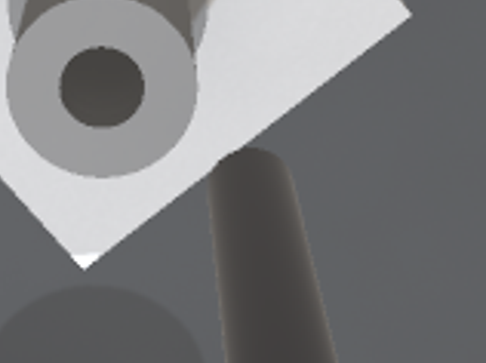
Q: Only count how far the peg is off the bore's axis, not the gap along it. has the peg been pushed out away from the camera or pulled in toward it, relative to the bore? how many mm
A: pushed out away from the camera, 6.9 mm
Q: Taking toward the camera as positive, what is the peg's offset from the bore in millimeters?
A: -6.9 mm
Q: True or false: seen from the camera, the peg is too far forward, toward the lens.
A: False
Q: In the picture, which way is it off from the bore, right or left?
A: right
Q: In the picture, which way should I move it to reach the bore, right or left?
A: left
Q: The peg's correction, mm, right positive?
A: -12.2 mm
